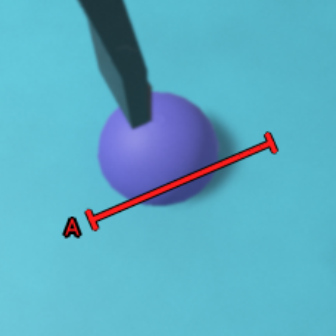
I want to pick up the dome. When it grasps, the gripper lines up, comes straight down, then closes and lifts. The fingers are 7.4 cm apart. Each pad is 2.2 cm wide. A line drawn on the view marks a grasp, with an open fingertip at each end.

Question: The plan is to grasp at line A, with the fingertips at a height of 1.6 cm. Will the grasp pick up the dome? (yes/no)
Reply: no
